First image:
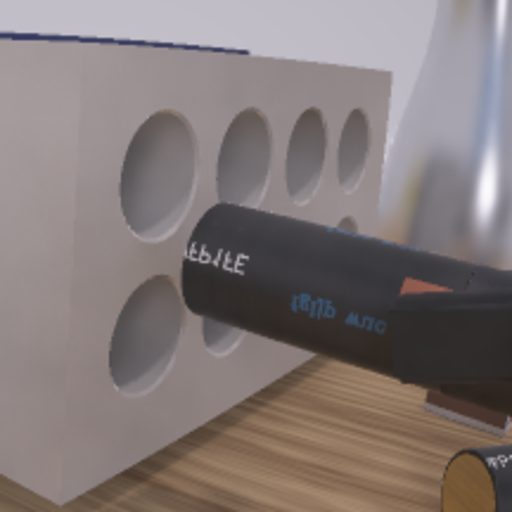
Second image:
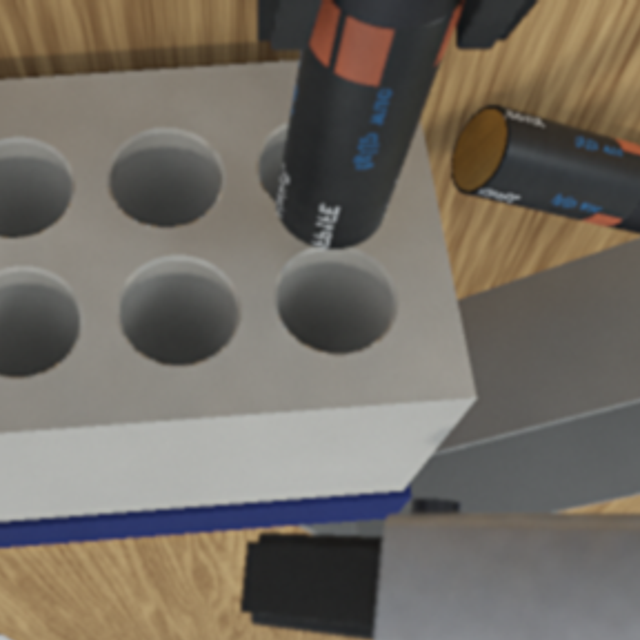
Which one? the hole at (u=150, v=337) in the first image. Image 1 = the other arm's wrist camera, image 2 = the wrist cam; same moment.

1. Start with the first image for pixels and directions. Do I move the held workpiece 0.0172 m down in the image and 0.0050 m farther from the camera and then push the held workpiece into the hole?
Yes. It's already straight, so go ahead.
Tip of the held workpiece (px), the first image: (212, 259)
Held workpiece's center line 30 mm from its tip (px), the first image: (365, 302)
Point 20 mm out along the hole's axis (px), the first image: (238, 366)
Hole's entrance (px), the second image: (315, 166)
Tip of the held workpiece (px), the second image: (330, 204)
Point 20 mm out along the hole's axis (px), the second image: (333, 91)
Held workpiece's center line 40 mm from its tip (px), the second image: (380, 17)
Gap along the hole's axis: 0.0114 m
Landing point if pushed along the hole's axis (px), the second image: (319, 241)
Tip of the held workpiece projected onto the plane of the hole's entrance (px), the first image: (161, 246)
